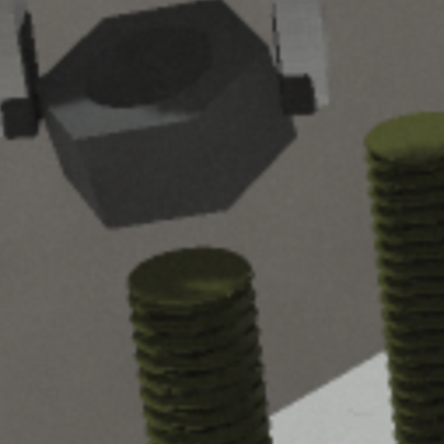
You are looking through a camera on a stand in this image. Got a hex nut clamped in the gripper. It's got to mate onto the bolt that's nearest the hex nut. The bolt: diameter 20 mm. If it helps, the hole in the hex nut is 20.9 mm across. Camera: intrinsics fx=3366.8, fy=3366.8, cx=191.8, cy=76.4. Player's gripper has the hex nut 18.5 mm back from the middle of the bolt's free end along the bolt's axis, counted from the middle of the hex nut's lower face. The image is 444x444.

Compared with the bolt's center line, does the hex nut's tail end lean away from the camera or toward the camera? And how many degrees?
12° toward
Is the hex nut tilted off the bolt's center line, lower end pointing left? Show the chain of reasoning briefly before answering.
Lower end at (180, 157)
10 mm back along its center line: (161, 104)
If it were straight, that would be at (172, 96)
The difference has a component of 12.0 px left
At about 6.68 px/mm, that's 12.0 / 6.68 = 1.8 mm
Its tail end leans asin(1.8 / 10) = 10° that way, so its lower end points right
Answer: no
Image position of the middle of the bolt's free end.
(188, 271)
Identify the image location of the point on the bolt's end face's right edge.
(247, 264)
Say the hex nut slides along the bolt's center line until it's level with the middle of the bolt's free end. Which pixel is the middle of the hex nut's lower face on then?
(194, 269)
